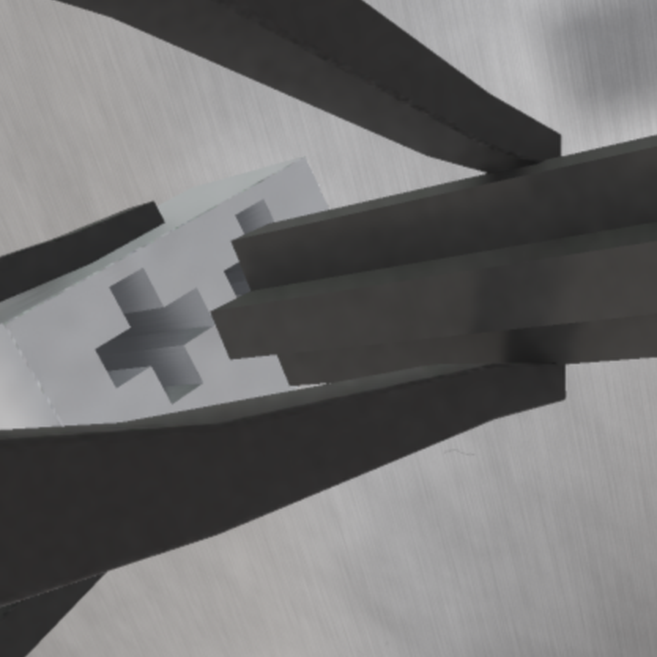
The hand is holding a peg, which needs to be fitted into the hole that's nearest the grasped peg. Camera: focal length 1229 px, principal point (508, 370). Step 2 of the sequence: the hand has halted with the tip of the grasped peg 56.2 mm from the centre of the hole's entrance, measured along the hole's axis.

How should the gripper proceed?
Twist the peg 5° counterclockwise, as seen from its tail end. Move the peg 0.0028 m down in the image and 0.0071 m away from the camera. Then push it straight in.

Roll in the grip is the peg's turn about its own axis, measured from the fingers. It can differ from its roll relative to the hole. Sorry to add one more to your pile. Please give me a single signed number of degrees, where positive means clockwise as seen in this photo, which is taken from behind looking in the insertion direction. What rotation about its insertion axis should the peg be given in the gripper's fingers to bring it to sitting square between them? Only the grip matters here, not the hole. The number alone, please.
24

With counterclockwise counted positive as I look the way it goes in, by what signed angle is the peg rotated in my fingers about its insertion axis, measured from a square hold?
24°

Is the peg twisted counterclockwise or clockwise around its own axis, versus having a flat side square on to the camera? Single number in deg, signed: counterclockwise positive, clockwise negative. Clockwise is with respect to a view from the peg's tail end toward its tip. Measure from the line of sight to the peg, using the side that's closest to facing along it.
15

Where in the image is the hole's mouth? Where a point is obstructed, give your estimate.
(157, 336)

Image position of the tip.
(279, 305)

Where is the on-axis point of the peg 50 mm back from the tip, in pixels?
(460, 277)

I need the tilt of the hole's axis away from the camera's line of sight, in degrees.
32°

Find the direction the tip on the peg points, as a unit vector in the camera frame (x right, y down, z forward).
[-0.73, 0.06, 0.68]

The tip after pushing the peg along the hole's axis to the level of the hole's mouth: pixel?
(128, 328)

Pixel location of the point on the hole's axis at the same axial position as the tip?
(309, 315)
